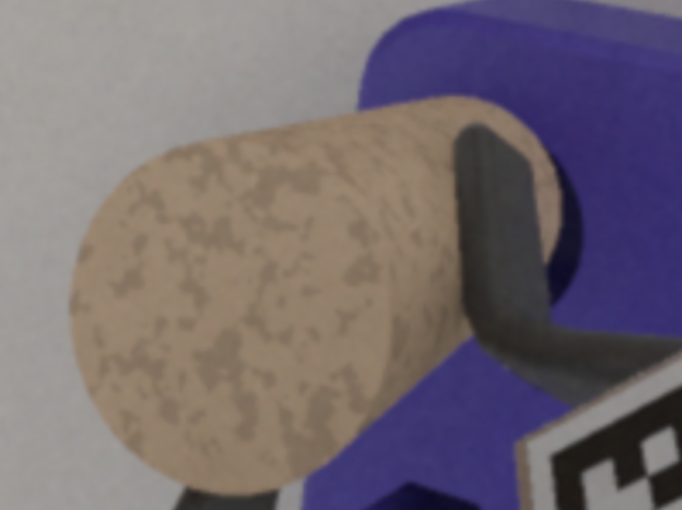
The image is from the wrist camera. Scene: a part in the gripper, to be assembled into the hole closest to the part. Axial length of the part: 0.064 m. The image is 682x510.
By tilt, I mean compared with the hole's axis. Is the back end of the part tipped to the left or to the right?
right
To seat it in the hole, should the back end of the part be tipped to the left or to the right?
left
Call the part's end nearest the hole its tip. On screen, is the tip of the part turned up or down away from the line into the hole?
down
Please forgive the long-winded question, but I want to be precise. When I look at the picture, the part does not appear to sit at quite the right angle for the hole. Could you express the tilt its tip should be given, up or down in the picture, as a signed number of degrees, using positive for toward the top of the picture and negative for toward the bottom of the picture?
+5°
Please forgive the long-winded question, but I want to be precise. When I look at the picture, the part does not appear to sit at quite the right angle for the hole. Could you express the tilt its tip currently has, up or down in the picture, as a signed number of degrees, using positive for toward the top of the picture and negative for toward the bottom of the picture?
-5°
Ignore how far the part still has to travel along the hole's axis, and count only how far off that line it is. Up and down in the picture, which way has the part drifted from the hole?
Up
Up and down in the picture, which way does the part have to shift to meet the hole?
Down
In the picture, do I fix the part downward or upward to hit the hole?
Fix it downward in the picture.
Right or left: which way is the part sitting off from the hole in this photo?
left
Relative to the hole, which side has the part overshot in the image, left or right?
Left
